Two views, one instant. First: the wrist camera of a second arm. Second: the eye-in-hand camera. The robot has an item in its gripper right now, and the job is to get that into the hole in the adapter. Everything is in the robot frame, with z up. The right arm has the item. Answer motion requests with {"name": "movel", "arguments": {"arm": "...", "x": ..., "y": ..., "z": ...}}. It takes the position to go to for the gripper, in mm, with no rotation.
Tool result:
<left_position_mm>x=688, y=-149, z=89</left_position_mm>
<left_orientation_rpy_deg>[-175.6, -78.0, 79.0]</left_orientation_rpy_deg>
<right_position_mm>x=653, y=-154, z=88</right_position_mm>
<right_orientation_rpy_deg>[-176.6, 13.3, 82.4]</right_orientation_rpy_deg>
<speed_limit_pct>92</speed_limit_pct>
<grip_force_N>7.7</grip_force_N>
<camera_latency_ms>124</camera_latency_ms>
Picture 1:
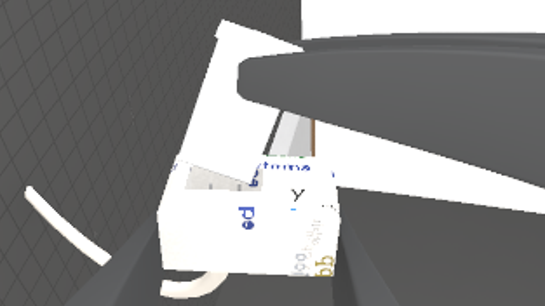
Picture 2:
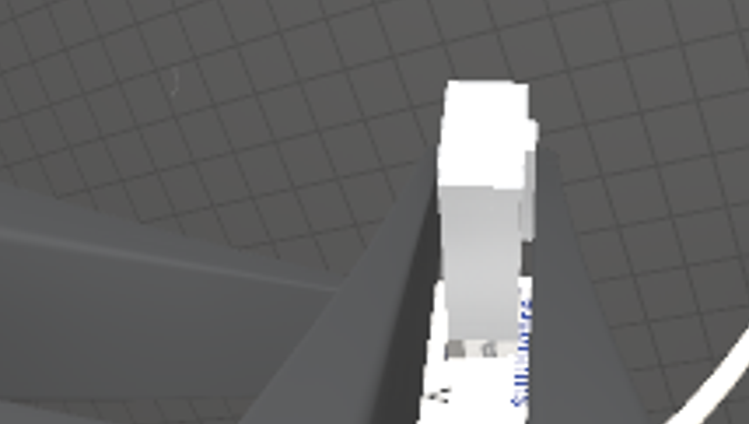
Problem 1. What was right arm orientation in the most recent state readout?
[-176.6, 13.3, 82.4]
